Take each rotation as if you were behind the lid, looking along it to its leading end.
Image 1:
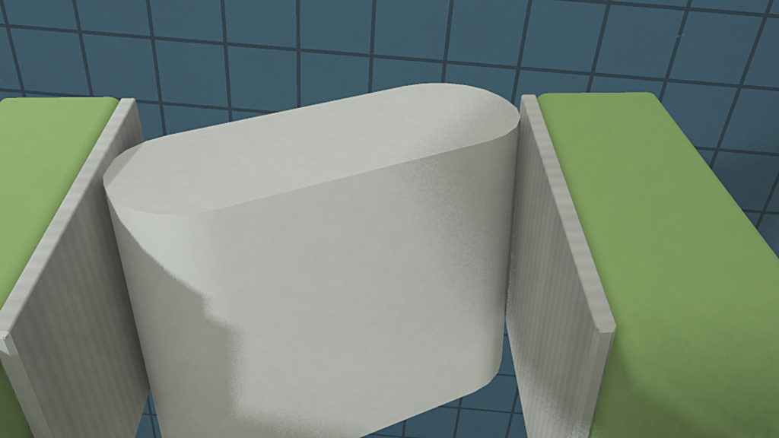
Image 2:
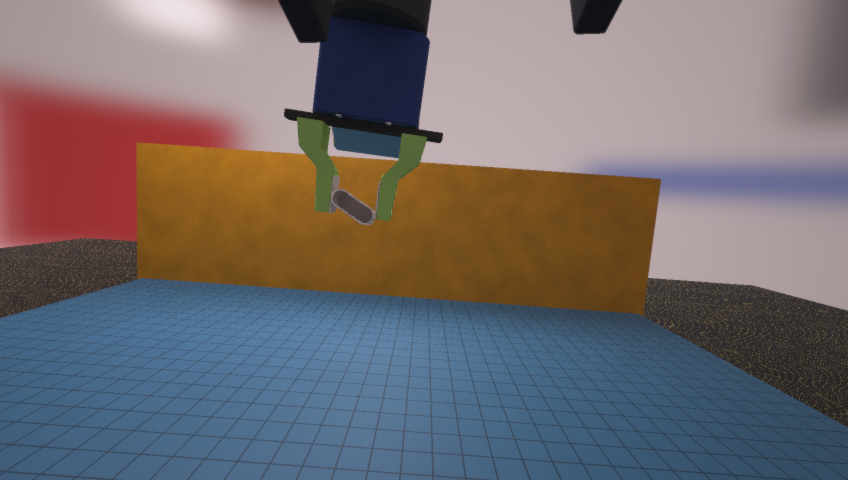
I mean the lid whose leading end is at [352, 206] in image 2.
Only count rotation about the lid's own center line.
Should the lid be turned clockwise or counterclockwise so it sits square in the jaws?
Clockwise
